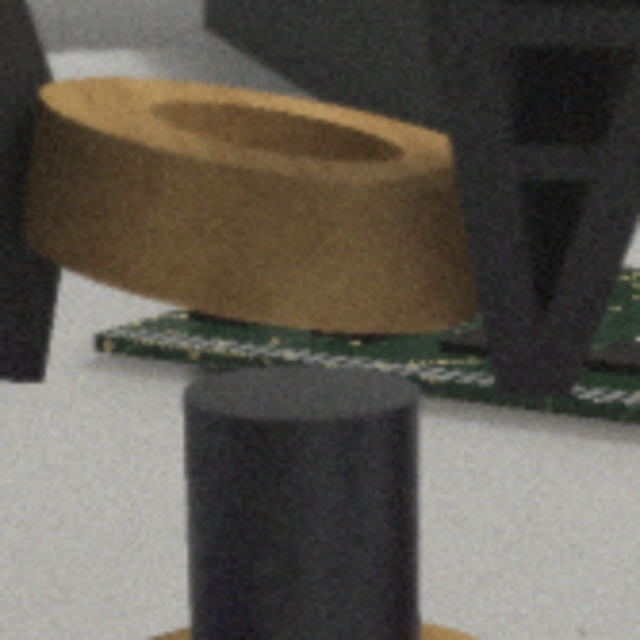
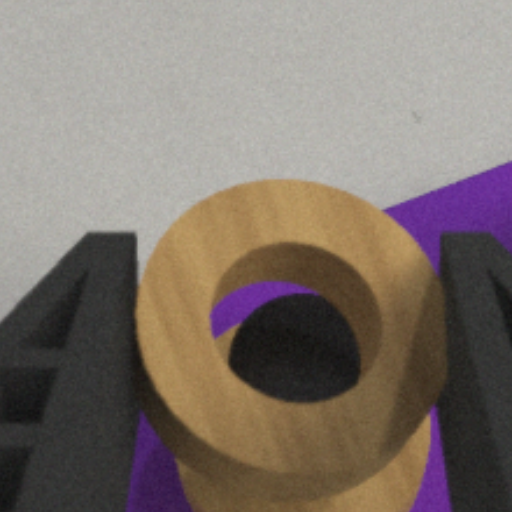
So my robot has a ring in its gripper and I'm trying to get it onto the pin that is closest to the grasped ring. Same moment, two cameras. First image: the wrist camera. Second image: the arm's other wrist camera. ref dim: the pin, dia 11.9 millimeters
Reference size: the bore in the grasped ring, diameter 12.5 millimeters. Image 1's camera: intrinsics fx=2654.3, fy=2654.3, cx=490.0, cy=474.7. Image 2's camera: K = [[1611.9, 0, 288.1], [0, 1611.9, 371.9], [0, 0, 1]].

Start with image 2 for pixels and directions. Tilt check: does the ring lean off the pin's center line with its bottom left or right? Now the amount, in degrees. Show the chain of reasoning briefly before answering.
Bottom at (279, 357)
10 mm back along its center line: (305, 303)
If it were straight, that would be at (279, 303)
The difference has a component of 26.4 px right
At about 14.46 px/mm, that's 26.4 / 14.46 = 1.8 mm
Its upper end leans asin(1.8 / 10) = 10° that way, so its bottom points left
=> Left, 10°
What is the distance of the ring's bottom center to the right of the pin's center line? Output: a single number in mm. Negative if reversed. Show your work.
Bottom at (279, 357), pin at (303, 361)
Gap along the axis ≈ 6.7 mm
Pushed straight on, it lands at (280, 389)
Its miss has a component of 22.7 px left
Scale that way ≈ 12.66 px/mm
Offset = 22.7 / 12.66 = 1.8 mm
=> -1.8
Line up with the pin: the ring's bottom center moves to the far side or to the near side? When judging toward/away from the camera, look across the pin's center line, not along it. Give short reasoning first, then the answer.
Image 2: bottom at (279, 357), pin at (303, 361)
Image 1: bottom at (254, 268), pin at (301, 391)
Let g be the gap along the axis, d the offset away from image 2's camera, and s the offset to the right in image 2
s ≈ -1.8 mm
In image 2 it looks 0.3 mm out along the axis: 0.37 g + 0.93 d + 0.02 s = 0.3
In image 1 it looks 6.0 mm out along the axis: 0.97 g + 0.23 d - 0.04 s = 6.0
Solving: g = 6.7 mm, d = -2.3 mm
=> Far side
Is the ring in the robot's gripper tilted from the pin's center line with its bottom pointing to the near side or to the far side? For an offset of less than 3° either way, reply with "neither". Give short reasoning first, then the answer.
Bottom at (279, 357)
10 mm back along its center line: (305, 303)
If it were straight, that would be at (279, 303)
The difference has a component of 0.9 px to the far side
At about 13.23 px/mm, that's 0.9 / 13.23 = 0.1 mm
Its upper end leans asin(0.1 / 10) = 1° that way, so its bottom points to the near side
=> neither
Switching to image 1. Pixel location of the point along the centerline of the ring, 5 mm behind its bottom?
(270, 168)
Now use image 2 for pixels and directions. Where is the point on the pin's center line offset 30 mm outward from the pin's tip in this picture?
(307, 180)
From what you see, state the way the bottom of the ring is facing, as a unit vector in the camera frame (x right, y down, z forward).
[-0.18, 0.36, 0.91]
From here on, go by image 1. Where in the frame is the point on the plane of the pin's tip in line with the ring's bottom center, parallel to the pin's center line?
(257, 401)
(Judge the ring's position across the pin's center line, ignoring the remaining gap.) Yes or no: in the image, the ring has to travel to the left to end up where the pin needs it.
No
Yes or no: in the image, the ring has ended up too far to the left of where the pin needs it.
Yes
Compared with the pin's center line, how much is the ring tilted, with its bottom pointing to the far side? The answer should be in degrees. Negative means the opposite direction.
2
